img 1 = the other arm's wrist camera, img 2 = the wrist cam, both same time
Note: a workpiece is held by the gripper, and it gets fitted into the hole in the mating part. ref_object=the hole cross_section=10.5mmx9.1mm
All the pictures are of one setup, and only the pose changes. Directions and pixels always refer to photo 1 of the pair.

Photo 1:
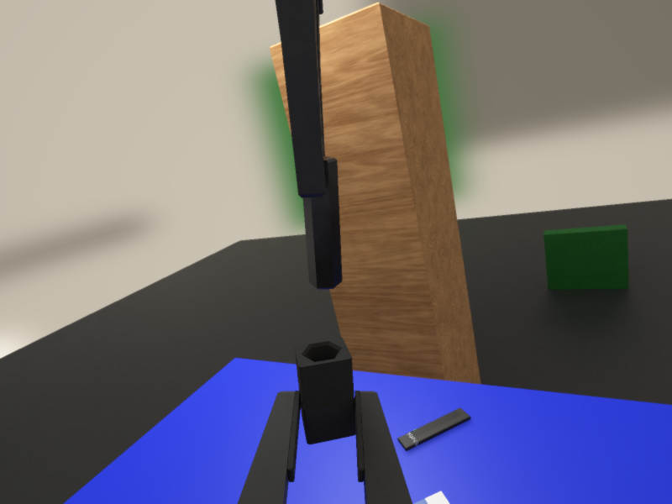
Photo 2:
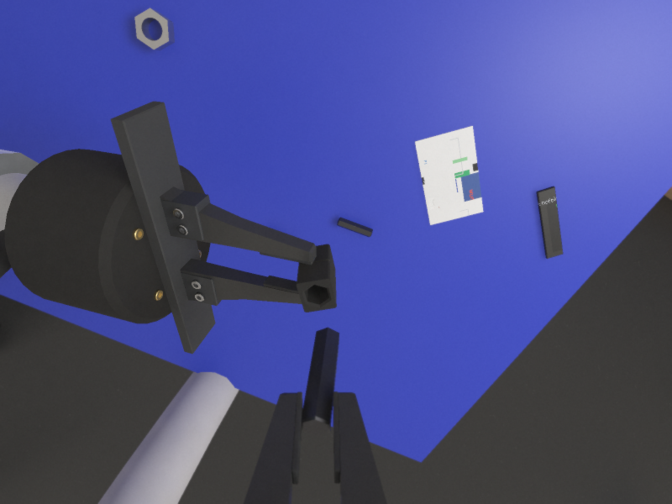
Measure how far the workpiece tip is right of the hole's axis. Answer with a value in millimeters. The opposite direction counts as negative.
2.8
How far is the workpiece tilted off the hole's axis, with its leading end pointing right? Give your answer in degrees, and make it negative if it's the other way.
-1
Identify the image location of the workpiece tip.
(325, 283)
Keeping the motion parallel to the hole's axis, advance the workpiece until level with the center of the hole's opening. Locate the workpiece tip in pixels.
(330, 343)
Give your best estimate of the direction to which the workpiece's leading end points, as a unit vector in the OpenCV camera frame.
[0.04, 0.93, 0.37]

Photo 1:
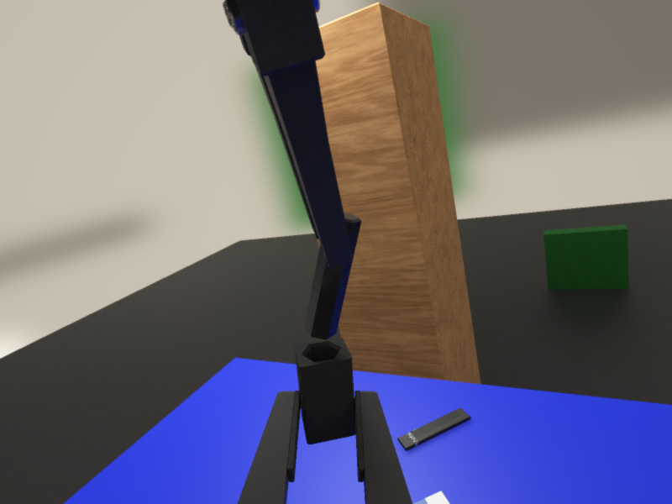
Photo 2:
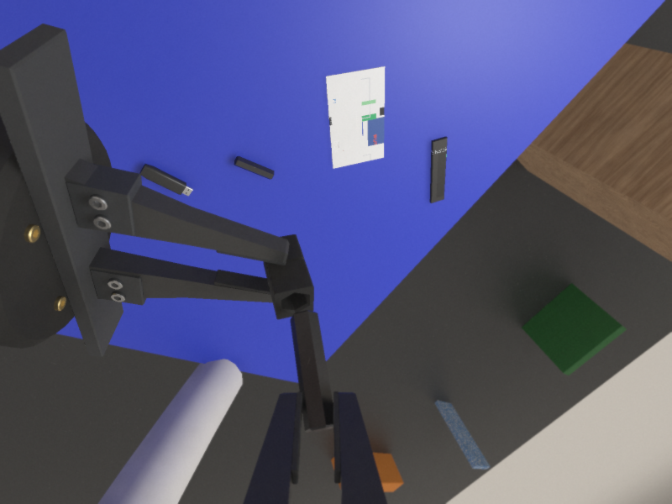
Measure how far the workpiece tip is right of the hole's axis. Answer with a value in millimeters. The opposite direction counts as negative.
-0.1
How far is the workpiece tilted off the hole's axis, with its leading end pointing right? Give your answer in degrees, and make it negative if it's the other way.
-15
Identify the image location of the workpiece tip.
(319, 332)
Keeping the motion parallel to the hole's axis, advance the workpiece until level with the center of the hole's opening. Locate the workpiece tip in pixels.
(321, 348)
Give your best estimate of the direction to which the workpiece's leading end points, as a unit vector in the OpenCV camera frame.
[-0.20, 0.93, 0.31]

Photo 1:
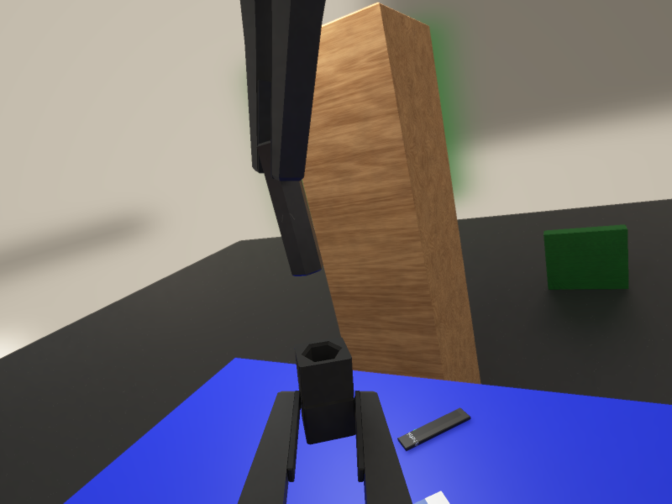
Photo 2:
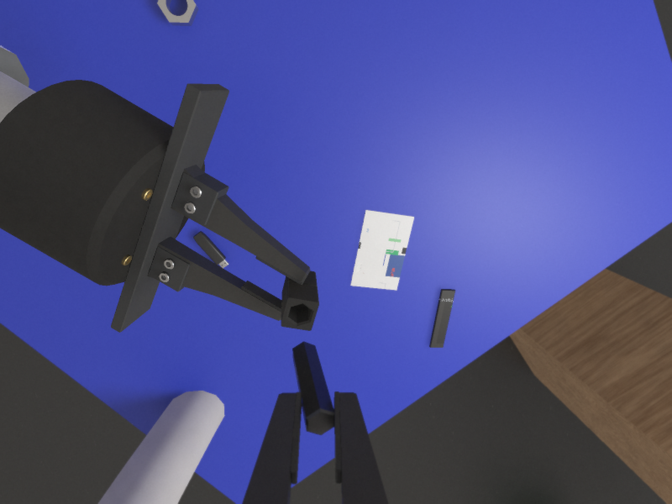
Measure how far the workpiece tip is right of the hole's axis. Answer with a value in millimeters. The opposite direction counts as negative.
-1.9
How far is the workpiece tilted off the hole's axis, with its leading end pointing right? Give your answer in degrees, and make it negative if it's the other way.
9
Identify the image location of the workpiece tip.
(308, 271)
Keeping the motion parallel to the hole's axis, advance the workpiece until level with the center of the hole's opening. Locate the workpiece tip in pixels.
(315, 351)
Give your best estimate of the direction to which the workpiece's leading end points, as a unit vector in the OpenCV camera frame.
[0.23, 0.95, 0.23]

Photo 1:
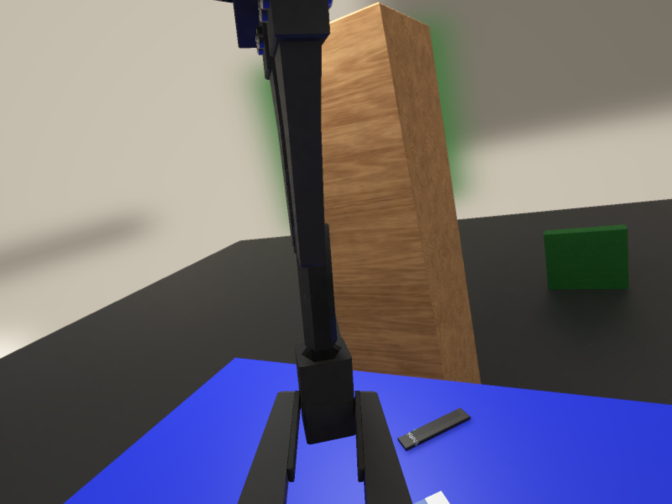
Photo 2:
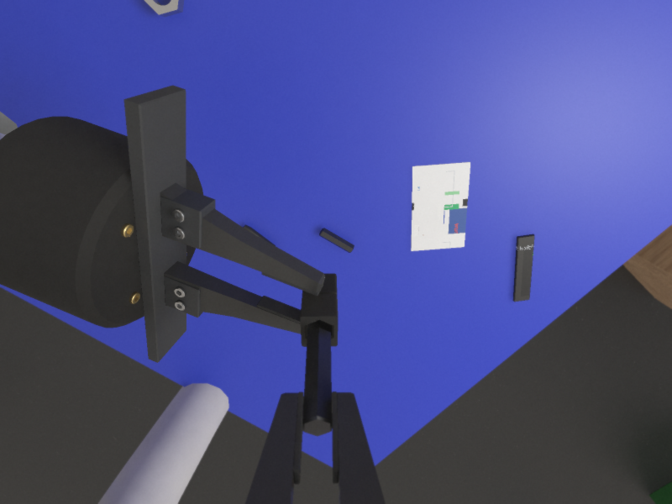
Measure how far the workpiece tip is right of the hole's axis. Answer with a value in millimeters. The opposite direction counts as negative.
0.0
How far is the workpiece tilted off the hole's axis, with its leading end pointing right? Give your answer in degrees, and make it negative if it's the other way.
0
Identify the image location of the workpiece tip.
(321, 344)
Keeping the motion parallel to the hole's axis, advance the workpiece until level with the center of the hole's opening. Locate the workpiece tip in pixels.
(321, 351)
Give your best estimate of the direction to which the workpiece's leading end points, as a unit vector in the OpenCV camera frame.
[0.07, 0.96, 0.27]

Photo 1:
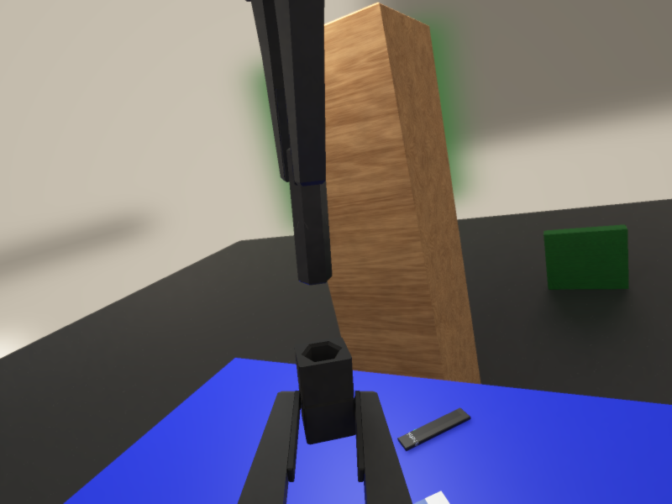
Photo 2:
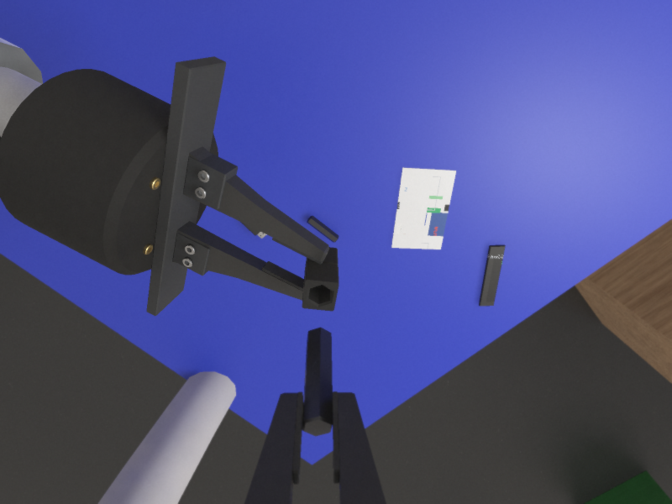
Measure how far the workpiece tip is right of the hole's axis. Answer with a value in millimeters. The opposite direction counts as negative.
-0.1
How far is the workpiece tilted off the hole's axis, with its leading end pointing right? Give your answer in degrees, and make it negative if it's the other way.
0
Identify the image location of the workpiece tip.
(315, 280)
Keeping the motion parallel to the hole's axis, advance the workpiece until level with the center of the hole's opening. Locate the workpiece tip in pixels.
(321, 351)
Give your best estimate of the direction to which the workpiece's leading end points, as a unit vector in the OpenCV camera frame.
[0.06, 0.96, 0.27]
